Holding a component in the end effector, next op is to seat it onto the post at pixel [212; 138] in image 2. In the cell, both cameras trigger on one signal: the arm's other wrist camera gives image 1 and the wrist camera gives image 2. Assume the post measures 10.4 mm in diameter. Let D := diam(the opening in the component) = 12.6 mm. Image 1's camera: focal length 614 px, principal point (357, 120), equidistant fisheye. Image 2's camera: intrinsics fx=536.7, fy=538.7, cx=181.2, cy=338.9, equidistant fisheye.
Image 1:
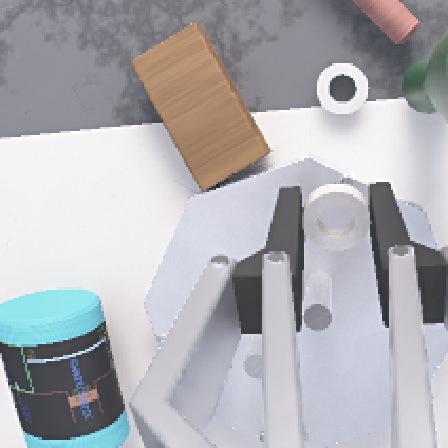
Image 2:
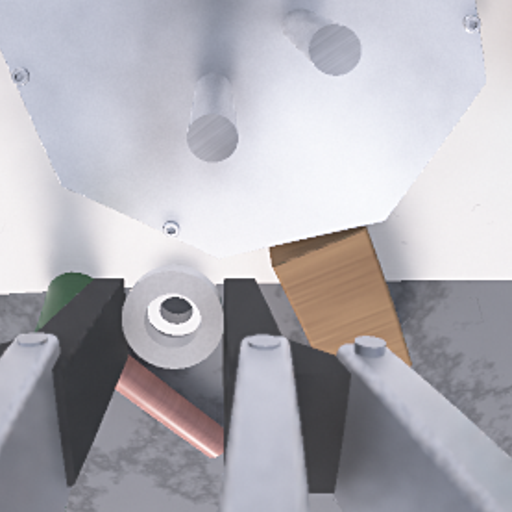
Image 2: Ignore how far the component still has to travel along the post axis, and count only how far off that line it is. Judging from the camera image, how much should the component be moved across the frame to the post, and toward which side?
5 mm toward the right

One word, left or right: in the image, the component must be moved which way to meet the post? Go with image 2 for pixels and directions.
right

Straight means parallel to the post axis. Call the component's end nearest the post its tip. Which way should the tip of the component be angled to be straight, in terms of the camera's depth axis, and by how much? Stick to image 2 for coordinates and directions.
Toward the camera, 18°

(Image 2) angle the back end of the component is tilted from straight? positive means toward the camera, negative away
+18°

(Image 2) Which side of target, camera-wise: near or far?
Far.
